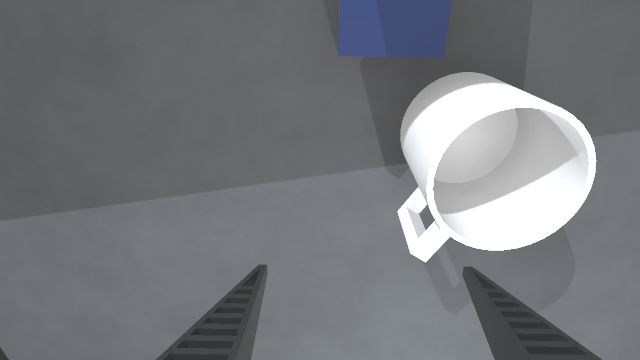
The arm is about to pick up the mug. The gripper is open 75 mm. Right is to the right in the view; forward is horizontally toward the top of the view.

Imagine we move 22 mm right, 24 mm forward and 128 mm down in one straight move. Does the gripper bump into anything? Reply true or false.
false
